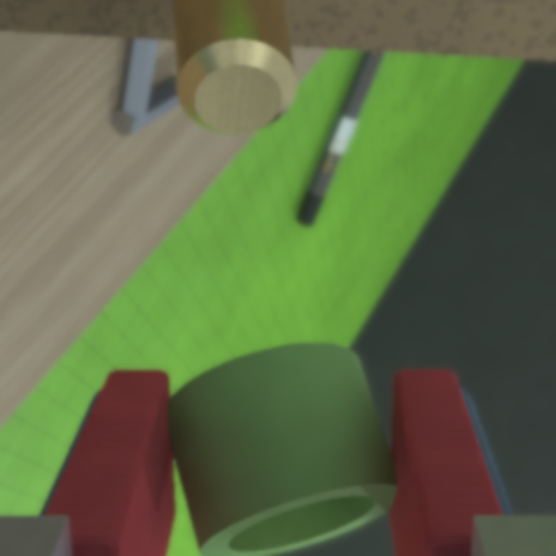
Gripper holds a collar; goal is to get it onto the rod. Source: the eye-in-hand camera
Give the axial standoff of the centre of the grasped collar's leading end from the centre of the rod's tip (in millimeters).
36.7 mm
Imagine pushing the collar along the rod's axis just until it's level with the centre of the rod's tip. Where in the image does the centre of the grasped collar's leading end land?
(237, 149)
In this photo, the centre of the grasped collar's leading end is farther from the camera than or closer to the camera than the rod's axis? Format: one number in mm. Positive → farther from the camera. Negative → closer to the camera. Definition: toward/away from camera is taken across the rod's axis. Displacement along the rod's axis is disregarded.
7.9
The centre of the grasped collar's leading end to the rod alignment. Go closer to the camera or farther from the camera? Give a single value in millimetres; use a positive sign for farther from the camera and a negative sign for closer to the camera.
-7.9
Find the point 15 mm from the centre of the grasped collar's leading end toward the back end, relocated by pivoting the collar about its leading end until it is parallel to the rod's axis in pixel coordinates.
(273, 511)
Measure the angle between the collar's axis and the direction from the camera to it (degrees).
70°
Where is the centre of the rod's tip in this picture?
(238, 100)
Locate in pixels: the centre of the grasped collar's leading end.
(261, 388)
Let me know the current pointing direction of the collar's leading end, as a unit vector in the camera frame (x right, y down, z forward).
[-0.29, -0.90, 0.32]
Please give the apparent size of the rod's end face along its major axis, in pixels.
87 px
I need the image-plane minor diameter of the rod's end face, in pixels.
68 px
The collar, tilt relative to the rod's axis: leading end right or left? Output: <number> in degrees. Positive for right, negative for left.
-10
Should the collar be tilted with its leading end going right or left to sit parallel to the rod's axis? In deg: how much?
Right, 10°
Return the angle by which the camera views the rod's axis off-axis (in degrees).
41°
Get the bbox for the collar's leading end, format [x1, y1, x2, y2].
[162, 340, 357, 429]
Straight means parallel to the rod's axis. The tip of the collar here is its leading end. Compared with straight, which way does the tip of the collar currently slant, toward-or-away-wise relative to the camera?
Toward the camera
